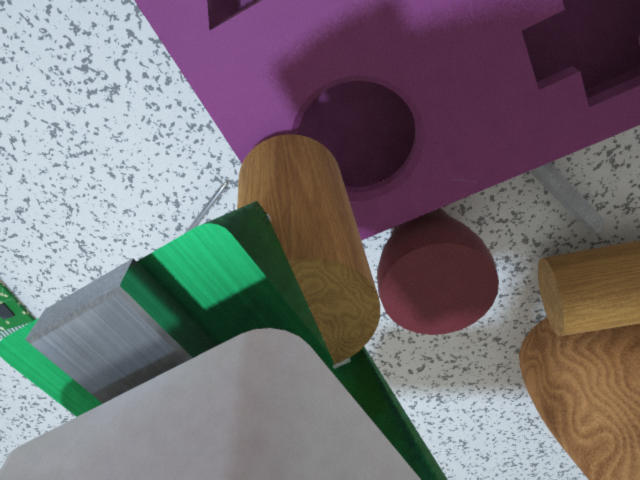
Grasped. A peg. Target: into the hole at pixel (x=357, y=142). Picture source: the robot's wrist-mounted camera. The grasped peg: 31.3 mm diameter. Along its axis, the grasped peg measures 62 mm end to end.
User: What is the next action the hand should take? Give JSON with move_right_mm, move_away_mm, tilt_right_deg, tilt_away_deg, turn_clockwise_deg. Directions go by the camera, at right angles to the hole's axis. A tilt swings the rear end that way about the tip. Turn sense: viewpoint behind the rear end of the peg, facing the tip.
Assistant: {"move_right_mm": 19.9, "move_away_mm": -12.4, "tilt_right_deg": -7, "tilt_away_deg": 0, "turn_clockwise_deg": 0}

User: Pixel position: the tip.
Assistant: x=289, y=182

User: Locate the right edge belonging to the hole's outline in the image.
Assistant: x=417, y=145

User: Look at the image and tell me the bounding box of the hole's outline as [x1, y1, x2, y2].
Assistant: [297, 83, 417, 195]

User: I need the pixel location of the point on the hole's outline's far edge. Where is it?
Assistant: x=353, y=195

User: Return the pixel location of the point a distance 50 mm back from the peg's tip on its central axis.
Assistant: x=302, y=283

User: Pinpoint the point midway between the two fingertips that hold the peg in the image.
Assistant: x=301, y=272

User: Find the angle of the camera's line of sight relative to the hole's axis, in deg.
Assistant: 23°

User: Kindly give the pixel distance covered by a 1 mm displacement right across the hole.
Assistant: 3.3

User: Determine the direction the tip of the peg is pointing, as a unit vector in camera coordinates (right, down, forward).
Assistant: [-0.11, -0.56, 0.82]

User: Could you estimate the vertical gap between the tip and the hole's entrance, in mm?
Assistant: 3.5 mm

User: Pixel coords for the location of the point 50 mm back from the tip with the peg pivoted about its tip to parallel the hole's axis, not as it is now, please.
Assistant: x=275, y=284

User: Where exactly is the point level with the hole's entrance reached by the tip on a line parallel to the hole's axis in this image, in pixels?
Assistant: x=290, y=177
